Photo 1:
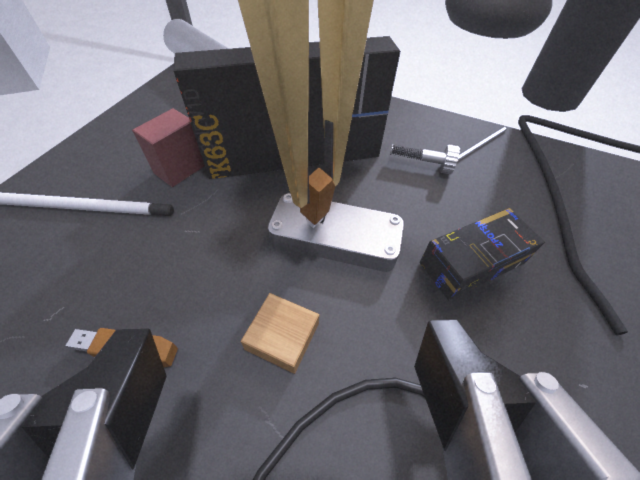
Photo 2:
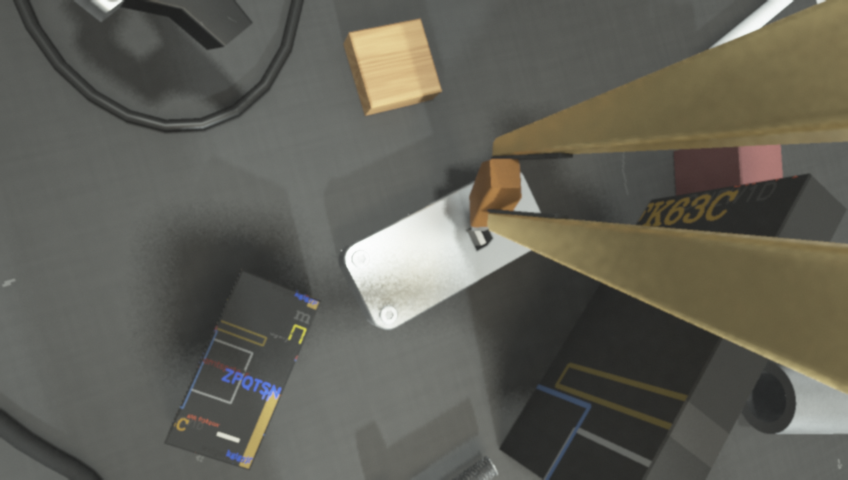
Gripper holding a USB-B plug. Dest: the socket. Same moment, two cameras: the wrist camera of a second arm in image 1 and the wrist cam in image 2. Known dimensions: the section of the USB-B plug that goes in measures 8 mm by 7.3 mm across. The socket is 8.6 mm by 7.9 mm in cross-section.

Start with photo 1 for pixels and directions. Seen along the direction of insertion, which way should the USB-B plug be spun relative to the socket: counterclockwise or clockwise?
It should be spun counterclockwise.
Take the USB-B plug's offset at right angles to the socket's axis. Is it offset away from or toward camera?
Toward
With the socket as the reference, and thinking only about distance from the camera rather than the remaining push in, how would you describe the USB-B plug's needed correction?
Further from the camera
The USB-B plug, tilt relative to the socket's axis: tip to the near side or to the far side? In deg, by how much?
18° to the far side
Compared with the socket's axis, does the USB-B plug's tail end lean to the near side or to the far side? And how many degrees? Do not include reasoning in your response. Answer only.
18° to the near side
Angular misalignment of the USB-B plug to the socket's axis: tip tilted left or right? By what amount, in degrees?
3° left
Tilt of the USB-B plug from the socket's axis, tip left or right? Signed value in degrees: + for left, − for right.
3
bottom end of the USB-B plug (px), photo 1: [313, 219]
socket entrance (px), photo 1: [318, 216]
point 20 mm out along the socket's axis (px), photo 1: [319, 192]
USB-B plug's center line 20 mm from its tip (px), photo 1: [315, 205]
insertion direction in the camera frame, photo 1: [-0.02, 0.59, 0.81]
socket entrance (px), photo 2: [480, 235]
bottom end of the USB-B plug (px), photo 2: [481, 220]
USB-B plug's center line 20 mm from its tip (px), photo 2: [489, 203]
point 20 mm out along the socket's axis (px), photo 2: [503, 232]
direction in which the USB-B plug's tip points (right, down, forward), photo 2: [-0.05, 0.25, 0.97]
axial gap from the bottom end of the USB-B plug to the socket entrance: 3.3 mm
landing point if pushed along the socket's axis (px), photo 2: [477, 220]
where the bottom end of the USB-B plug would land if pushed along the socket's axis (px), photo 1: [313, 223]
